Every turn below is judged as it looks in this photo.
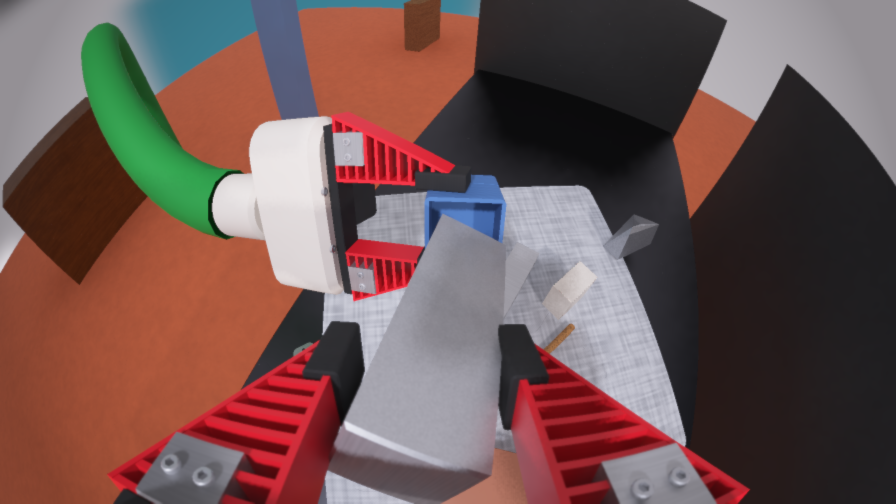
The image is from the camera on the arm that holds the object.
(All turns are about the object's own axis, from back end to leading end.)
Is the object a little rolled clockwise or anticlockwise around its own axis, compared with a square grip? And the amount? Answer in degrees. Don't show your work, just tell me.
23 deg clockwise
